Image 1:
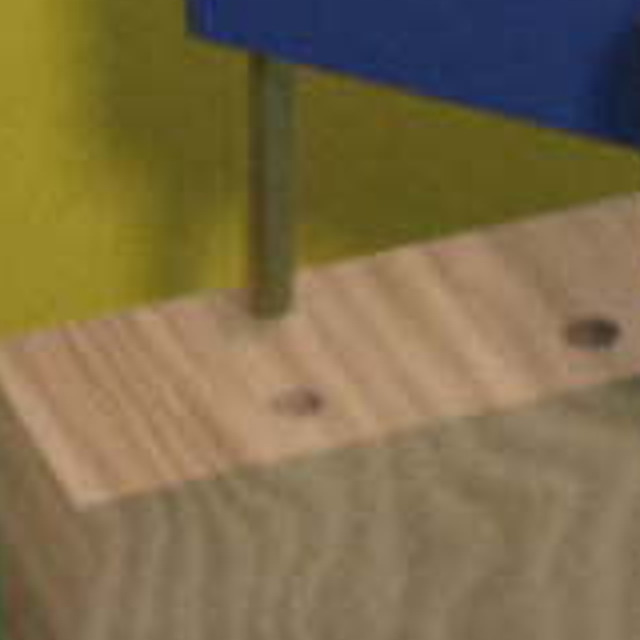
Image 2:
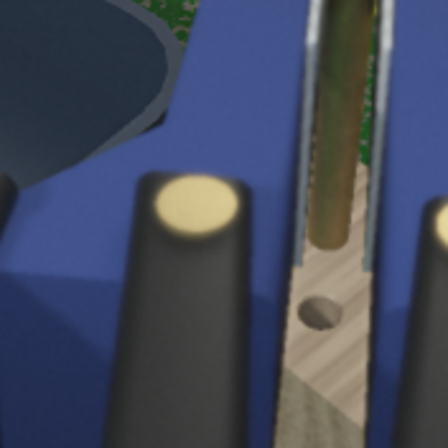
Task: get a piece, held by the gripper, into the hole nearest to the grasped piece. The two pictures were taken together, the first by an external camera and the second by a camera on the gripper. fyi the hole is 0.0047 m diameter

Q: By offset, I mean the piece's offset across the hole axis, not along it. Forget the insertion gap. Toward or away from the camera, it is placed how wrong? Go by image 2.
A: Too far away from the camera

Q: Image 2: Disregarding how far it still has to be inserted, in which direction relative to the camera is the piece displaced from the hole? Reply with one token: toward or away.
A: away

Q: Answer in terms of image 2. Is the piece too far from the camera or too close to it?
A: Too far from the camera, by 2 mm.

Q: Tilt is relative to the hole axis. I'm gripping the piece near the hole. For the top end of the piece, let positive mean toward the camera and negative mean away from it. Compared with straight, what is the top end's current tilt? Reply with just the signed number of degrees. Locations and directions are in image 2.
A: 2.7

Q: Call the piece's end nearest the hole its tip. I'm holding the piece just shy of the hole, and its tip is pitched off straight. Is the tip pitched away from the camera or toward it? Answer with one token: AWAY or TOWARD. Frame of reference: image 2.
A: AWAY

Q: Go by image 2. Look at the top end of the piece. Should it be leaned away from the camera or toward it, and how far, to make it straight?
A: Away from the camera, 2.7 degrees
